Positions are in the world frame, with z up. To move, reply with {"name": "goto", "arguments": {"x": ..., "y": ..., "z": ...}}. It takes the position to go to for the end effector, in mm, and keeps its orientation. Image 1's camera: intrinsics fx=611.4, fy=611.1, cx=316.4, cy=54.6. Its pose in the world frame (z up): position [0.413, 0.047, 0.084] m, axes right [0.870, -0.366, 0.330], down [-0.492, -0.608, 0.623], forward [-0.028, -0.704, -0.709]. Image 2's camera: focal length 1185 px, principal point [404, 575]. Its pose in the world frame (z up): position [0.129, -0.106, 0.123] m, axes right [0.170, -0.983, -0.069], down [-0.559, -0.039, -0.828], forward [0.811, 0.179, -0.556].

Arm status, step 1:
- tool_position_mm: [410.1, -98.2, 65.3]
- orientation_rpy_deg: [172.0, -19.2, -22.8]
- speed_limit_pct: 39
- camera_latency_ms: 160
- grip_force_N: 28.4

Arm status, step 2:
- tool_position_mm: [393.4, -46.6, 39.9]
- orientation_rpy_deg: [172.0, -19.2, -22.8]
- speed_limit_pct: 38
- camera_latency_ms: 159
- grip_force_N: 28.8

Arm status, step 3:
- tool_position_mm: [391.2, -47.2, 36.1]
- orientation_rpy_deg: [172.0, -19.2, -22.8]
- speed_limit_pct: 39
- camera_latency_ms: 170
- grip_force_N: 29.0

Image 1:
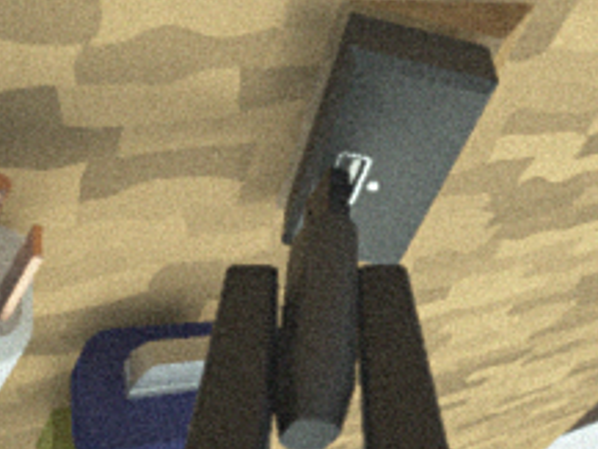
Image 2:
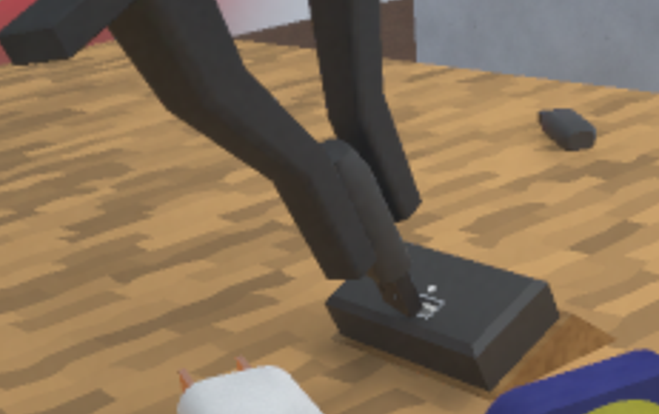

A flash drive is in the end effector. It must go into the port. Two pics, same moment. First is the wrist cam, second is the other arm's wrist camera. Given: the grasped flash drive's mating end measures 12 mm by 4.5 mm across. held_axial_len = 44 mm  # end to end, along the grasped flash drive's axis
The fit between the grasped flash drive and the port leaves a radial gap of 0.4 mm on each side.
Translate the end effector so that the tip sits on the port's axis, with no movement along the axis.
{"name": "goto", "arguments": {"x": 394.0, "y": -49.0, "z": 37.5}}

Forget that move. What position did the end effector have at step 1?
[410.1, -98.2, 65.3]

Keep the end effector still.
{"name": "goto", "arguments": {"x": 391.2, "y": -47.2, "z": 36.1}}
